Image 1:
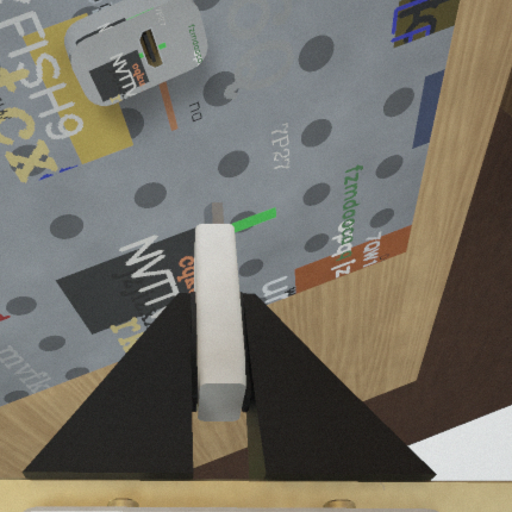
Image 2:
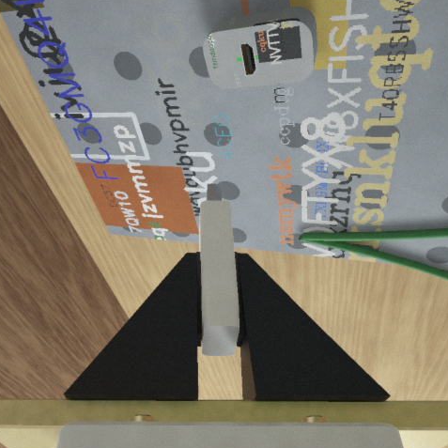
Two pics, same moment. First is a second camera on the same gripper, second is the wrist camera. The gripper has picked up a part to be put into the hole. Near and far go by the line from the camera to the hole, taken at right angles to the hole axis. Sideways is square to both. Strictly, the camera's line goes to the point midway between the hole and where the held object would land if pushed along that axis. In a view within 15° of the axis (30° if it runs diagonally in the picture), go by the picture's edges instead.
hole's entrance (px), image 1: (150, 49)
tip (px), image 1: (212, 221)
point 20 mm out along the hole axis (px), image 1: (165, 78)
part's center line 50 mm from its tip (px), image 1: (220, 400)
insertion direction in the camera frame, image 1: [-0.29, -0.74, 0.61]
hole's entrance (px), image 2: (248, 59)
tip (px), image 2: (213, 198)
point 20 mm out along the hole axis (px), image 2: (238, 82)
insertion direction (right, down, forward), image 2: [0.30, -0.74, 0.60]
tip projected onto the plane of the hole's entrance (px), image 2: (265, 63)
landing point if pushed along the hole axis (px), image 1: (130, 51)

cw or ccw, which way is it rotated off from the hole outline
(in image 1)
cw

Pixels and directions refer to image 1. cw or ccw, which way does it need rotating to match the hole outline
ccw

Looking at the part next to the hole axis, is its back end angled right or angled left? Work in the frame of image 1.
left

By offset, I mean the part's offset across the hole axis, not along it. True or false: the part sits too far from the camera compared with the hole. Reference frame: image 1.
False

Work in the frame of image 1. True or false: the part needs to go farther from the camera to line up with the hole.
True

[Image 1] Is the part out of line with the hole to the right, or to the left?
left

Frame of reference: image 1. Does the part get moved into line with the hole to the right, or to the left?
right

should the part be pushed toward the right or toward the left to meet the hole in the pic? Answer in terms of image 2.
toward the left

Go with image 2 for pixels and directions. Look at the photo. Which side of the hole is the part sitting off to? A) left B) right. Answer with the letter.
B
